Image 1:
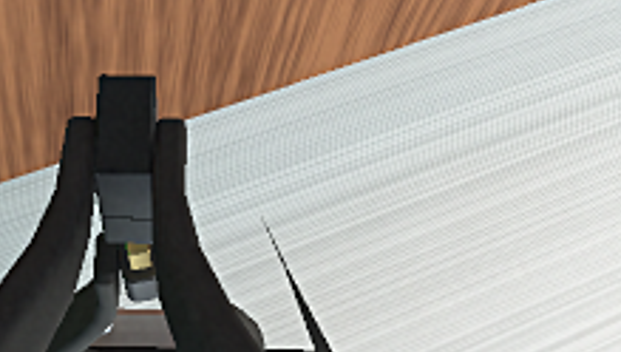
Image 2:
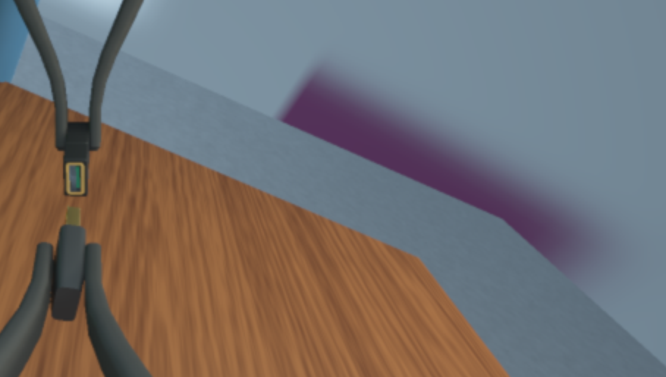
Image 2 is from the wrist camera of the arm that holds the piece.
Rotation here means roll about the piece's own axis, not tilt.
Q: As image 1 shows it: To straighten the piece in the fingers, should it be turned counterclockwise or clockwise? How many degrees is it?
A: Clockwise, 10 degrees

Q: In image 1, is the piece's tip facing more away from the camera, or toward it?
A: Toward
